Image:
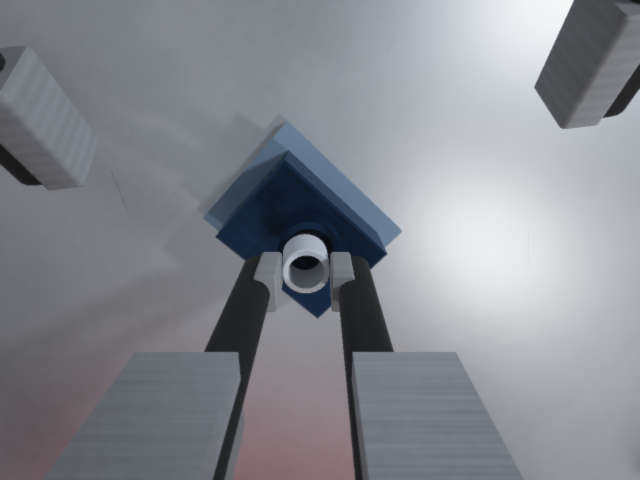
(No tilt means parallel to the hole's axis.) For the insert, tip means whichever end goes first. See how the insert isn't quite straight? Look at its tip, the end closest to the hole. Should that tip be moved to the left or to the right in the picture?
Right
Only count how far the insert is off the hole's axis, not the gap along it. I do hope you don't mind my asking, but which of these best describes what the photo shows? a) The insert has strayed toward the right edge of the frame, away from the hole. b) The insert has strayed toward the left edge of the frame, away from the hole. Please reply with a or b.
b
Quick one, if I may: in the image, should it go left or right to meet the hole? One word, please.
right
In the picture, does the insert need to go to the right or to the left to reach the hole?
It needs to go to the right.
